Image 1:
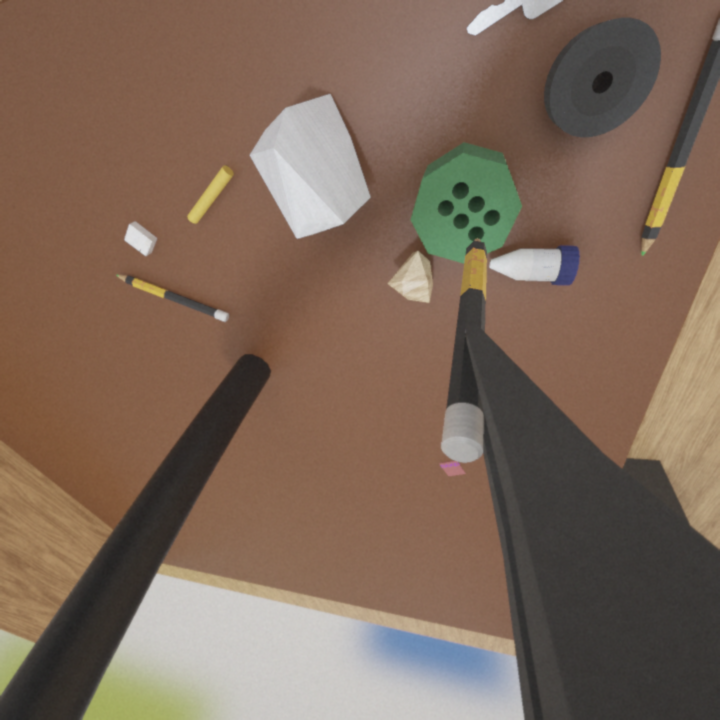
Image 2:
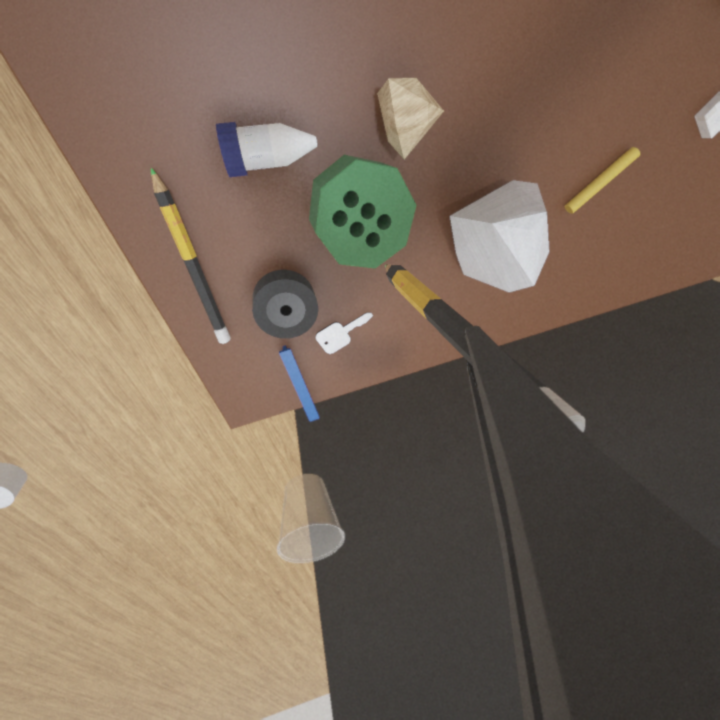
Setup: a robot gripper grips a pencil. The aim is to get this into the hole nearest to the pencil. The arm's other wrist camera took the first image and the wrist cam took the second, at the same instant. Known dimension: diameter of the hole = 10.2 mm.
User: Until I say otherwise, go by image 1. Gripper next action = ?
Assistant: Swing the pencil's rear end 2 deg right, pivoting on its leading end. Shift the pencil 2.5 mm farther from the camera. Then slide it straight in.
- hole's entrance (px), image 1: (476, 204)
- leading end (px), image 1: (477, 238)
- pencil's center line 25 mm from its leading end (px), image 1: (475, 261)
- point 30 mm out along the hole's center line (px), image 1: (476, 220)
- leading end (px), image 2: (386, 265)
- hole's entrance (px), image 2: (356, 229)
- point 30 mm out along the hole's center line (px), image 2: (368, 242)
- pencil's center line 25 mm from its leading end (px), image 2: (404, 282)
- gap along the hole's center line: 63.6 mm
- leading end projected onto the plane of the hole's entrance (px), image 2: (358, 233)
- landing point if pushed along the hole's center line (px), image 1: (475, 200)
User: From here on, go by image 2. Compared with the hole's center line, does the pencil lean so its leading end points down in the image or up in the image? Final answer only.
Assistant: down
